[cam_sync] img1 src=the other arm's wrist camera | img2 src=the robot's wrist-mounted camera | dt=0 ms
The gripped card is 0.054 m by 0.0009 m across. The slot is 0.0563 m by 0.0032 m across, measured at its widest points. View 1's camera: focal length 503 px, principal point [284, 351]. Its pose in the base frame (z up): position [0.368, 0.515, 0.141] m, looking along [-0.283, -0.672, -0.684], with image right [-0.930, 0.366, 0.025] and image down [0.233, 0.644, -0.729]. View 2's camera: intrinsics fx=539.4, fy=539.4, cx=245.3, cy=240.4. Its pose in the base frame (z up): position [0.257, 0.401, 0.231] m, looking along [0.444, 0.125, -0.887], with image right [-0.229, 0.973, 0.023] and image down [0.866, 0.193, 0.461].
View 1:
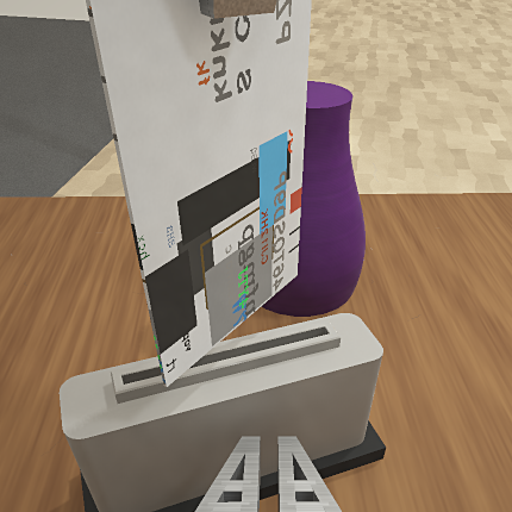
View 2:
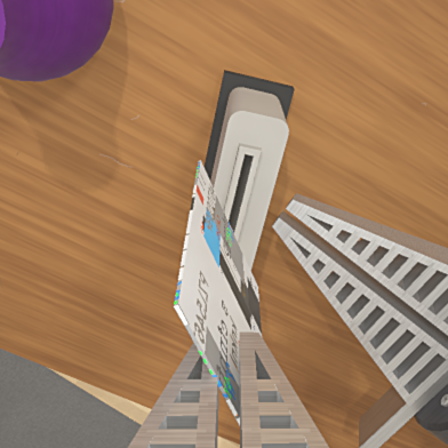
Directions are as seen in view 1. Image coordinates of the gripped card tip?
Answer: [239, 324]
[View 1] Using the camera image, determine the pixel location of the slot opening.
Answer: [230, 353]
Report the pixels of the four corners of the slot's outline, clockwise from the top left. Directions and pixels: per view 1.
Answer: [121, 375], [324, 326], [329, 333], [123, 384]
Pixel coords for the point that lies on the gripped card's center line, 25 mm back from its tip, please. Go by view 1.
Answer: [235, 238]
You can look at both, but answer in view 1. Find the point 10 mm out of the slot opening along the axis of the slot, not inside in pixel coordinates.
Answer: [228, 324]
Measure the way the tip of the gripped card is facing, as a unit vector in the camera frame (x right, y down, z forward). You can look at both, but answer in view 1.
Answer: [-0.03, 0.73, 0.68]
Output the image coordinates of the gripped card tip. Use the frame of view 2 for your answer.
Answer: [229, 227]
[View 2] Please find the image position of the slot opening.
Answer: [231, 225]
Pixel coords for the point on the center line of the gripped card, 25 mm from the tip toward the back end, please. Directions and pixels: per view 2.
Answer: [229, 262]
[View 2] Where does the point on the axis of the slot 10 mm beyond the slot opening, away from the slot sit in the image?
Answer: [231, 238]
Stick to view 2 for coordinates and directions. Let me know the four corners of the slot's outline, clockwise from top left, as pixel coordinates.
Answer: [244, 154], [253, 156], [220, 288], [212, 287]
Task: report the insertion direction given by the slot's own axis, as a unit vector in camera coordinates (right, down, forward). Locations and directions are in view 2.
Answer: [-0.02, -0.46, 0.89]
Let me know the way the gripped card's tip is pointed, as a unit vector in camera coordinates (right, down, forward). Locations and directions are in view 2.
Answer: [-0.02, -0.46, 0.89]
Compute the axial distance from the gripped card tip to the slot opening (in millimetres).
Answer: 8.2
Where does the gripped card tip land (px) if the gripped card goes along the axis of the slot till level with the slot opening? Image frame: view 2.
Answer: [230, 217]
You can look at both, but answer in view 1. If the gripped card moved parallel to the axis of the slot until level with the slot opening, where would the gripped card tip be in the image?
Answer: [240, 347]
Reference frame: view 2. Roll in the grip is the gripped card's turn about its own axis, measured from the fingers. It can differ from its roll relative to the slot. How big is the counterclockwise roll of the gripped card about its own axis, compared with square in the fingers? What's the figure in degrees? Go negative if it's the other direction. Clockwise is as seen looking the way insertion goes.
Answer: +22.4
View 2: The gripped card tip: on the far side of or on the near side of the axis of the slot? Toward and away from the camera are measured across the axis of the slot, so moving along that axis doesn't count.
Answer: Near side
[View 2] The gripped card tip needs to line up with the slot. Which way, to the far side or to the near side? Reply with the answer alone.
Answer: Far side
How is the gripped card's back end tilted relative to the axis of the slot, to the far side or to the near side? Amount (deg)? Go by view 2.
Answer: 0.0°
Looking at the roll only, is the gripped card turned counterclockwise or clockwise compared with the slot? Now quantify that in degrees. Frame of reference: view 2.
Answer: 34.7° counterclockwise
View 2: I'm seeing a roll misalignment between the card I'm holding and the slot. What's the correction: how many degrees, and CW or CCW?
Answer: 34.7° CW
